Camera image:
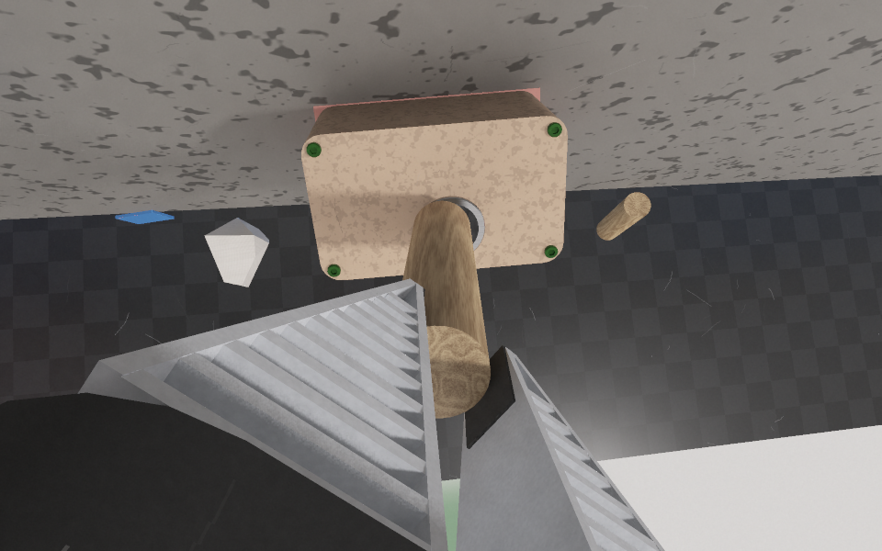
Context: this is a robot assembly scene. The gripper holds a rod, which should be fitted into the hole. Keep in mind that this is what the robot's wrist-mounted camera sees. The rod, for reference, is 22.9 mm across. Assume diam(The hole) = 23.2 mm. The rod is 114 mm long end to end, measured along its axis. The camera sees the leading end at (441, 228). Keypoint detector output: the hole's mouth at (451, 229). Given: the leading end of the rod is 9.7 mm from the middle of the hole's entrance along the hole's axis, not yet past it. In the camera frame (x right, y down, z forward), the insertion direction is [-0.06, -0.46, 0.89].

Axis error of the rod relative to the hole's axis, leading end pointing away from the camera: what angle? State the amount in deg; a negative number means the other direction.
8.0
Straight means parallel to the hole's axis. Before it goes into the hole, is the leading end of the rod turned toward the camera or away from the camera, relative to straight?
away
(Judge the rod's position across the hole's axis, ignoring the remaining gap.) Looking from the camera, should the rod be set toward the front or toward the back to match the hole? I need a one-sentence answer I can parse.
It should be set toward the back.
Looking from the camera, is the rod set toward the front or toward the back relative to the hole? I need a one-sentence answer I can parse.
It is set toward the front.
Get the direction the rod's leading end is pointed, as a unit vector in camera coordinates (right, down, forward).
[0.02, -0.35, 0.94]
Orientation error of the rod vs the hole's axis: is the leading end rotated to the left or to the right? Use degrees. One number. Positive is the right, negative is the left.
3.0
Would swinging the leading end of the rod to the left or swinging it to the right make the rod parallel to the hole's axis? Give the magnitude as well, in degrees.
left, 3.0°
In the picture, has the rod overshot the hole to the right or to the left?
It has overshot to the left.
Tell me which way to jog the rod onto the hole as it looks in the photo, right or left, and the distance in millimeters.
Right, 3.7 millimeters
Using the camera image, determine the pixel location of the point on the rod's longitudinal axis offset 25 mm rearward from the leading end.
(441, 247)
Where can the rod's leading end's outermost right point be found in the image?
(469, 223)
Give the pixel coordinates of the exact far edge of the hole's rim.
(455, 254)
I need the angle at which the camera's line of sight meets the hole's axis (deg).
23.9°
